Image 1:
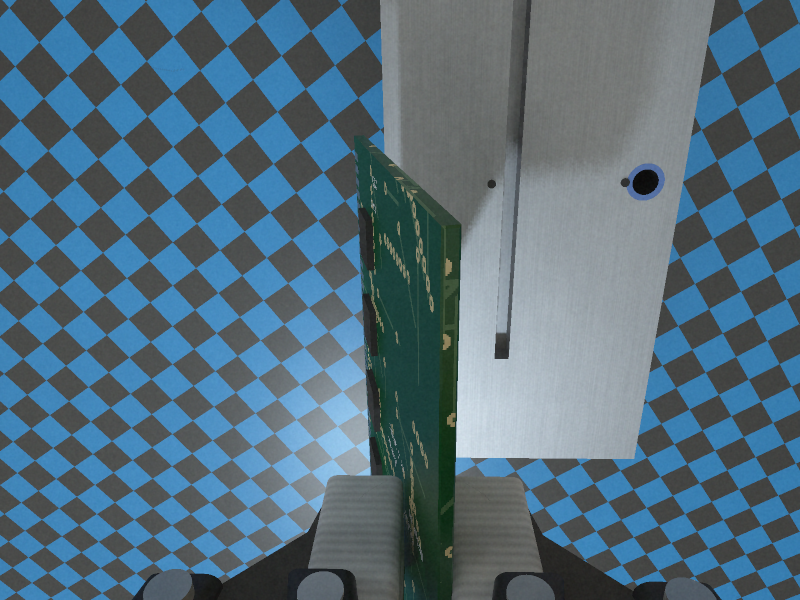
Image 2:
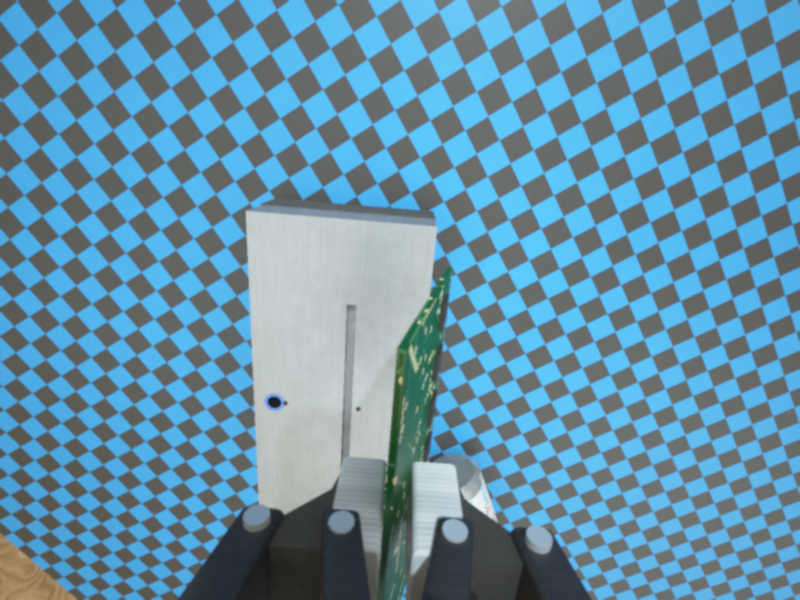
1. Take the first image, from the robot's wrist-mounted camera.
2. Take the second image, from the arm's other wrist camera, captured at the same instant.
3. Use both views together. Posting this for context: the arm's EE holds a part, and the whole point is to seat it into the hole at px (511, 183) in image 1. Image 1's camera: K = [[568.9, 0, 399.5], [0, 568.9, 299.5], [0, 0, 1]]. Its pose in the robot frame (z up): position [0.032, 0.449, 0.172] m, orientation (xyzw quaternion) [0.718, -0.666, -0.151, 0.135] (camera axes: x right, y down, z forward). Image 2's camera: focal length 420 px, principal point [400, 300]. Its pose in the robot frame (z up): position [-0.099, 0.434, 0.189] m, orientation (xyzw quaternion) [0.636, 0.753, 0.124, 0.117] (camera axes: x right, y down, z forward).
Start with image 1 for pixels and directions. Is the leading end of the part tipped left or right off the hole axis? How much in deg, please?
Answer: left, 13.2°
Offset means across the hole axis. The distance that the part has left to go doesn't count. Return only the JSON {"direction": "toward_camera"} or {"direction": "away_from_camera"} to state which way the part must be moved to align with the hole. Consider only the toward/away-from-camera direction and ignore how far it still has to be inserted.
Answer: {"direction": "toward_camera"}
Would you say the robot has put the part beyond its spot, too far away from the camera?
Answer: Yes
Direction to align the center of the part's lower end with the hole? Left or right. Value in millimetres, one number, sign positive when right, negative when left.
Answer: 34.2
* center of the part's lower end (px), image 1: [370, 379]
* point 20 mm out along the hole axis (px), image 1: [525, 204]
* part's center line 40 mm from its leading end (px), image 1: [415, 538]
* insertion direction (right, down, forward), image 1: [0.04, -0.39, 0.92]
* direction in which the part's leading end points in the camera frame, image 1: [-0.19, -0.39, 0.90]
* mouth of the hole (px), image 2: [347, 407]
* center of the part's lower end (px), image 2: [432, 409]
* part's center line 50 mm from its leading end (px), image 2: [388, 544]
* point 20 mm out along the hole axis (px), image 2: [339, 438]
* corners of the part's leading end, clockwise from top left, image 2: [446, 274], [451, 275], [421, 516], [417, 515]
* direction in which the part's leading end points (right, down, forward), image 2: [0.25, -0.31, 0.92]
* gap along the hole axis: 39.4 mm
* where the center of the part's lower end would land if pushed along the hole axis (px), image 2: [427, 351]
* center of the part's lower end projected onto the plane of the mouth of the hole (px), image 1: [383, 299]
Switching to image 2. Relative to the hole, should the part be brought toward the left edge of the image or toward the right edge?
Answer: It should be brought toward the left edge.
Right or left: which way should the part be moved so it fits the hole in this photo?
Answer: left
